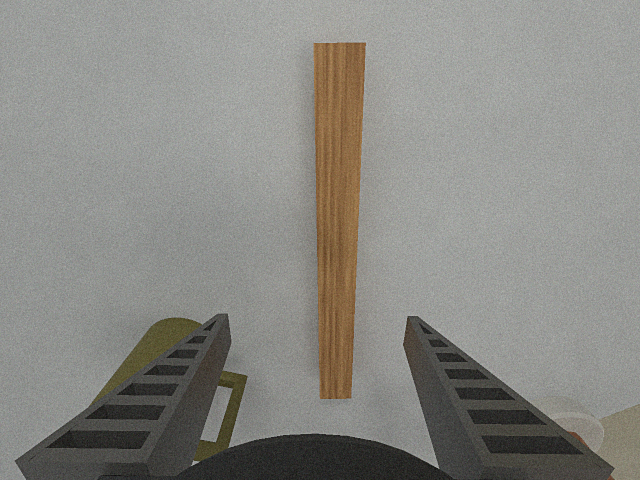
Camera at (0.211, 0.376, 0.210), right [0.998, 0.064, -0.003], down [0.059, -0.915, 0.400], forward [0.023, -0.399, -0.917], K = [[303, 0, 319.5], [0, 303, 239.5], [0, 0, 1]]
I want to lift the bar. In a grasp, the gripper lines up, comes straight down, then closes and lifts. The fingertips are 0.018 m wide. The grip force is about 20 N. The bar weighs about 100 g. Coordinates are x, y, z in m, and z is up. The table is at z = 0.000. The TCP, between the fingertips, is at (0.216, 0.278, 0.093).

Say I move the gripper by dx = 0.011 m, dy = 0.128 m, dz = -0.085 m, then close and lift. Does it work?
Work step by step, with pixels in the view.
Open fingertips: (277, 52) and (425, 55)
Their height above the table: 0.008 m
Way in: clear.
The fingers overlap it by 0.015 m from their tips.
Width at the pads: 0.027 m
Once gripped, the pads press on it head-on.
Weight: about 100 g
Center of mass: (336, 257), 0.129 m horizontally from the middle of where it's gripped
The pads can hold that.
Answer: Yes.

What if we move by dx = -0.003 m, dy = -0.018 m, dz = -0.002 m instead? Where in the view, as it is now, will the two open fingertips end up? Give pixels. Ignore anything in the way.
(226, 353) and (391, 355)

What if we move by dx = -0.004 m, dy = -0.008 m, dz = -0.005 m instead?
(226, 334) and (392, 336)

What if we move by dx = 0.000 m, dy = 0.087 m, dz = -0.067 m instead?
(253, 129) and (401, 131)

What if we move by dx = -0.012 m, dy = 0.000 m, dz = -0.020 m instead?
(217, 302) and (373, 304)

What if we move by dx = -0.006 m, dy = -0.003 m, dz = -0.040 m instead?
(238, 287) and (378, 289)

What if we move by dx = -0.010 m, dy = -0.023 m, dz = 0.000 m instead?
(211, 362) and (377, 365)

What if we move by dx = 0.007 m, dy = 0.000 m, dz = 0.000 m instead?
(244, 329) and (419, 331)

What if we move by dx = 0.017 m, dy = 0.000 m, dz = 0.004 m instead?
(263, 336) and (443, 338)
